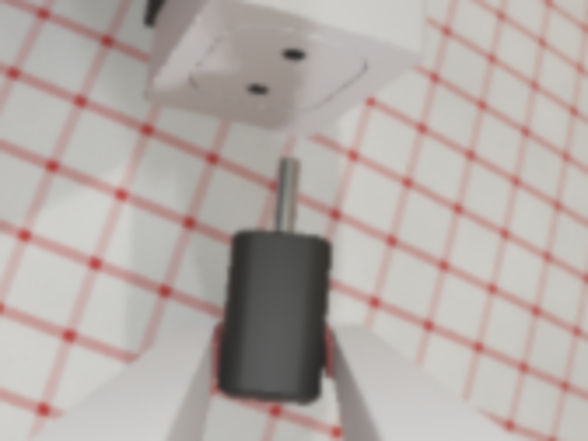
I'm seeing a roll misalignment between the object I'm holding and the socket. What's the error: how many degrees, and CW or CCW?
22° CCW
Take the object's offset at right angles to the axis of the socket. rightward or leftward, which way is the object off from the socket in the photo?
rightward
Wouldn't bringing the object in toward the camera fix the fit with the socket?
Yes
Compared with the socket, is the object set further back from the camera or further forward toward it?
Further back
